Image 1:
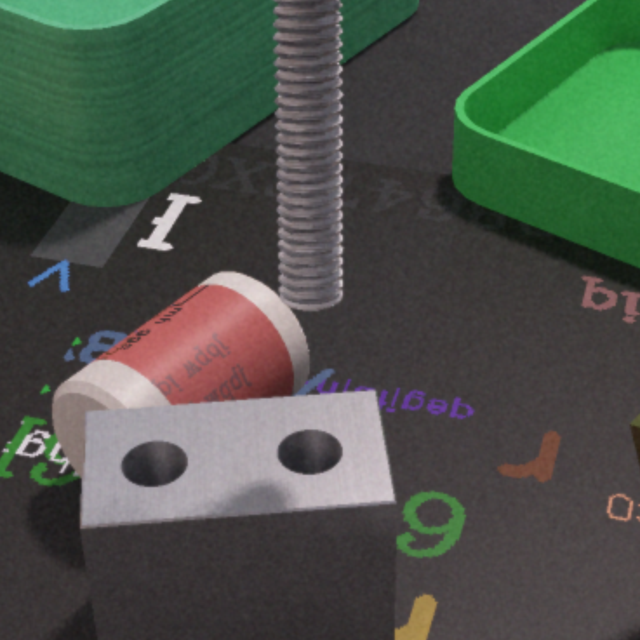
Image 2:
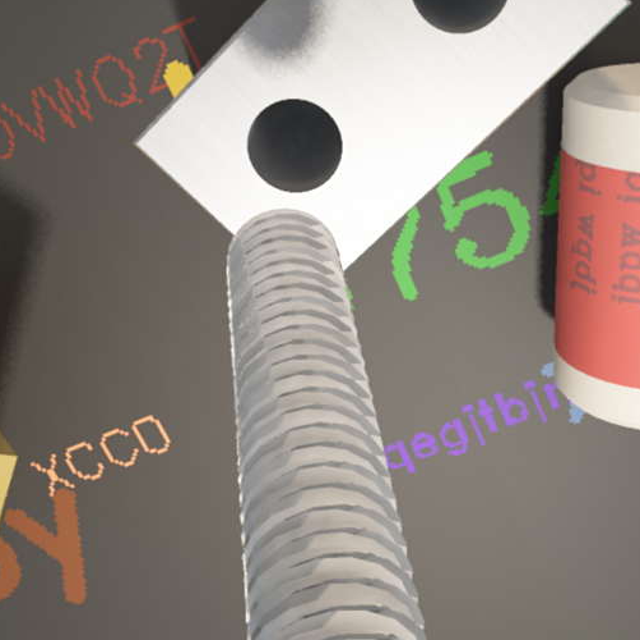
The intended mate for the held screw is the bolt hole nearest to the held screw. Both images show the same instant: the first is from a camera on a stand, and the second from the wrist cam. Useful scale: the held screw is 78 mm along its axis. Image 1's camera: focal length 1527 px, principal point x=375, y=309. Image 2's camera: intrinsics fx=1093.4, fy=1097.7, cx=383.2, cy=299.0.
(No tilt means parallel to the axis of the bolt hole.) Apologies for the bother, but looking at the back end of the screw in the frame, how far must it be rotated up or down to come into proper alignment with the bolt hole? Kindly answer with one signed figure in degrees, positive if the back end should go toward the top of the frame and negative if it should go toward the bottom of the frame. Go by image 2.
+10.9°

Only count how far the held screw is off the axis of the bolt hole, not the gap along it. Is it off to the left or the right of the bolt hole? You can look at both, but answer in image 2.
right

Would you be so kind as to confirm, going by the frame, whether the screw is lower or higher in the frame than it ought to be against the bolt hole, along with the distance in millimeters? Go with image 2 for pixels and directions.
Lower, 3.1 mm

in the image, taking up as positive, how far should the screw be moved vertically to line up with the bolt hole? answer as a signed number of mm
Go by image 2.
+3.1 mm

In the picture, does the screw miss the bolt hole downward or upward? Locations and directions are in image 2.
It misses downward in the picture.

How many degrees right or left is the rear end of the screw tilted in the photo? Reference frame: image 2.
8.4° right.
